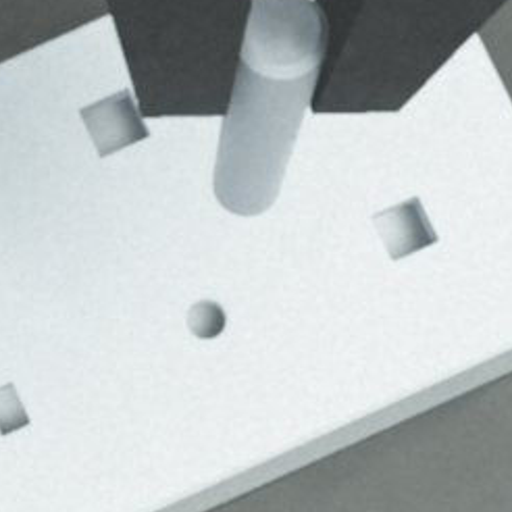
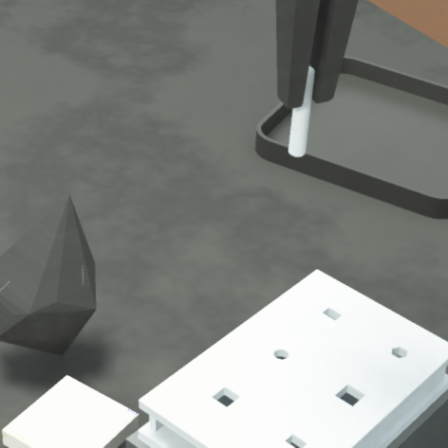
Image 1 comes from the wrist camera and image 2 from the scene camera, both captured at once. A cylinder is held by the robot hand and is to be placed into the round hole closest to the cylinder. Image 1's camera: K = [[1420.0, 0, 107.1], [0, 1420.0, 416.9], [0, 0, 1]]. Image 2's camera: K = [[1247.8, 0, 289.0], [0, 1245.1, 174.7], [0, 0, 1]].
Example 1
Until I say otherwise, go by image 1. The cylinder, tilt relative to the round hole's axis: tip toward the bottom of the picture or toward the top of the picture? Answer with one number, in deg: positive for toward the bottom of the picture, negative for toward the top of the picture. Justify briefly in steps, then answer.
Tip at [245, 185]
30 mm back along its center line: [278, 46]
If it were straight, that would be at [276, 57]
The difference has a component of 10.5 px toward the top of the picture
At about 15.9 px/mm, that's 10.5 / 15.9 = 0.7 mm
Its top leans asin(0.7 / 30) = 1° that way, so its tip points toward the bottom of the picture
Answer: 1

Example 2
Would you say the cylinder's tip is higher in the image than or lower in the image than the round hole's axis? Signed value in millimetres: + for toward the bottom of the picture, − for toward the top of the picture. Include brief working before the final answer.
Tip at [245, 185], round hole at [206, 318]
Gap along the axis ≈ 86.7 mm
Pushed straight in, it lands at [207, 344]
Its miss has a component of 25.3 px toward the bottom of the picture
Scale that way ≈ 6.92 px/mm
Offset = 25.3 / 6.92 = 3.7 mm
Answer: 3.7
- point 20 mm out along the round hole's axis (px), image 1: [211, 292]
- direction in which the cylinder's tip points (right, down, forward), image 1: [0.03, 0.12, 0.99]
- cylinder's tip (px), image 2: [296, 153]
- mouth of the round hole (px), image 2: [281, 353]
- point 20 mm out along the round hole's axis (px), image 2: [285, 312]
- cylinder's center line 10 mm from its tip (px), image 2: [299, 128]
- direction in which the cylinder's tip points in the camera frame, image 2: [-0.09, 0.81, 0.57]
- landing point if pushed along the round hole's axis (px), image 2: [276, 347]
